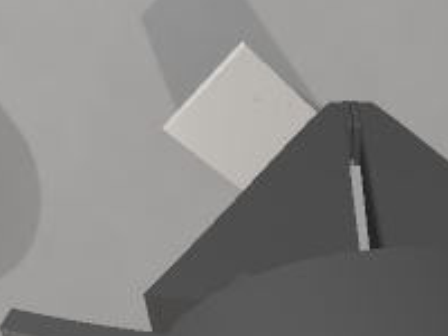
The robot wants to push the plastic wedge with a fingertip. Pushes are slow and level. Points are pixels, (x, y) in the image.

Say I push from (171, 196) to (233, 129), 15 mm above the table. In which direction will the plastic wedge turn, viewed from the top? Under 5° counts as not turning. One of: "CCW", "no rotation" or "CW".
no rotation
